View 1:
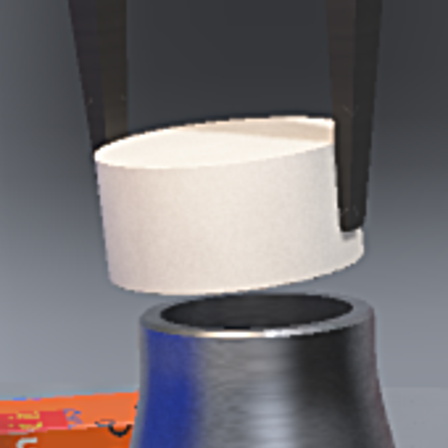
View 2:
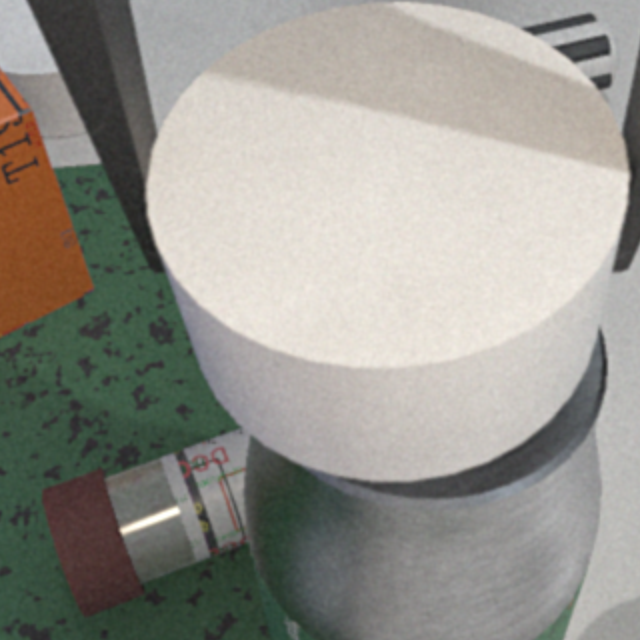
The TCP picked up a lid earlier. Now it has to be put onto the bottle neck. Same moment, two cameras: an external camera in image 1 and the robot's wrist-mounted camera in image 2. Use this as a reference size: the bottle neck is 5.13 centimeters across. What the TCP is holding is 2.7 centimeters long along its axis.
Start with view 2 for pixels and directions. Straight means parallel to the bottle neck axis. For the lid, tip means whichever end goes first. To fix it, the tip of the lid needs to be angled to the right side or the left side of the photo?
It needs to be angled to the left side.
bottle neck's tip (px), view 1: (256, 310)
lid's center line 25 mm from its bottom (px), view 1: (224, 151)
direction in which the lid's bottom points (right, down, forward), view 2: [0.04, 0.55, 0.83]

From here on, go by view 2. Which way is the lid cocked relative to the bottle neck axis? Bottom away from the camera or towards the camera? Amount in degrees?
away, 4 degrees

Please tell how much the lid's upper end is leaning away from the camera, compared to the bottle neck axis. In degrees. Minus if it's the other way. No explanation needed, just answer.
-4
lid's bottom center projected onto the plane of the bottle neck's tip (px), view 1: (238, 308)

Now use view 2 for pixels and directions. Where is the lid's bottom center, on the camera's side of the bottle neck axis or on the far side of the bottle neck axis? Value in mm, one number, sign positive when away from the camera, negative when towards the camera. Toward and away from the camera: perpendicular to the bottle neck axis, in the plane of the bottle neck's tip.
1.0
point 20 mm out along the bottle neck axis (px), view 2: (433, 253)
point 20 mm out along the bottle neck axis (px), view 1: (252, 219)
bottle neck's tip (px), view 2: (428, 345)
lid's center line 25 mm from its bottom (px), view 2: (386, 174)
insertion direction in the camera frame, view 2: [0.00, 0.61, 0.79]
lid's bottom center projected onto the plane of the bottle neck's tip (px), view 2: (393, 339)
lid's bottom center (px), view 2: (394, 296)

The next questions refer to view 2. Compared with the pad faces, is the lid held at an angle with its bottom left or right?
right
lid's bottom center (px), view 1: (237, 264)
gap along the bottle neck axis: 9.7 mm
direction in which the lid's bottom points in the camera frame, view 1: [0.09, 0.97, 0.24]

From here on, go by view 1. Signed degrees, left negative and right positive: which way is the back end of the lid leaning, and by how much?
-4°

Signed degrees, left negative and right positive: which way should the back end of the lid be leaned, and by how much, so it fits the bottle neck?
+4°

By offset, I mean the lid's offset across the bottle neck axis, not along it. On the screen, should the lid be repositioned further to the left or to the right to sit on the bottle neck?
It should be repositioned further to the right.

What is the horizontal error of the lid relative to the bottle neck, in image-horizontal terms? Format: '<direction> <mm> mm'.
left 3.8 mm
